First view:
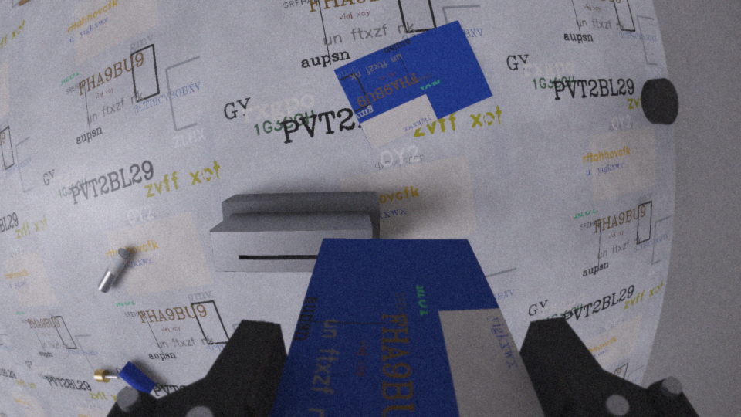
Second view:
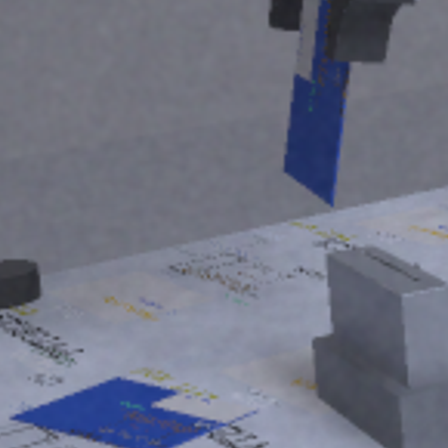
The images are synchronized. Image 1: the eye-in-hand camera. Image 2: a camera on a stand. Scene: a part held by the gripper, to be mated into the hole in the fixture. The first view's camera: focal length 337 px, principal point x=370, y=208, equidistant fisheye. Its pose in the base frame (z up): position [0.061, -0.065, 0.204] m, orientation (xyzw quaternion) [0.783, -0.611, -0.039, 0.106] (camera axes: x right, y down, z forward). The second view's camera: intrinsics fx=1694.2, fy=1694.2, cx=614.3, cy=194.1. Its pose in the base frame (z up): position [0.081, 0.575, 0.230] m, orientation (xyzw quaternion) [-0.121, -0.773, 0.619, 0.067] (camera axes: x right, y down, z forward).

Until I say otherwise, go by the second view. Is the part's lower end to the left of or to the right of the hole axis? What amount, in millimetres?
Left, 29.3 mm
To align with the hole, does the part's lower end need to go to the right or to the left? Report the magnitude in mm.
Right, 29.3 mm
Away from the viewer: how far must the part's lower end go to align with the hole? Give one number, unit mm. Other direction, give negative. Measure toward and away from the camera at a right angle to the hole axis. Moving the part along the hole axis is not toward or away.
-33.4
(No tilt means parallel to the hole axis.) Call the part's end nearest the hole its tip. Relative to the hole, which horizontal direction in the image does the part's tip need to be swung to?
Right
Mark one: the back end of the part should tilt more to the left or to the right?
left
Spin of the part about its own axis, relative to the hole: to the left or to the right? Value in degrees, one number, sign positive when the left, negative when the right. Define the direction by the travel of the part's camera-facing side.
0.0
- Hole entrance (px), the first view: x=296, y=257
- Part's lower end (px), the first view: x=396, y=239
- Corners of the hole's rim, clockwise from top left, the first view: x=239, y=255, x=355, y=254, x=355, y=258, x=240, y=259
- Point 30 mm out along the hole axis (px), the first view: x=285, y=285
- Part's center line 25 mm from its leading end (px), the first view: x=399, y=278
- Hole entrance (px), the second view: x=390, y=265
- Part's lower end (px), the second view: x=307, y=188
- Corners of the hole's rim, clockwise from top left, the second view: x=361, y=251, x=365, y=251, x=420, y=279, x=416, y=280
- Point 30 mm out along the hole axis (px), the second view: x=384, y=189
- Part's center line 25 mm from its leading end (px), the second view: x=314, y=127
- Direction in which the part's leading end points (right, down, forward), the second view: [-0.16, 0.96, 0.21]
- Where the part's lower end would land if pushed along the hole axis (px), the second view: x=312, y=250
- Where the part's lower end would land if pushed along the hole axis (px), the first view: x=387, y=222
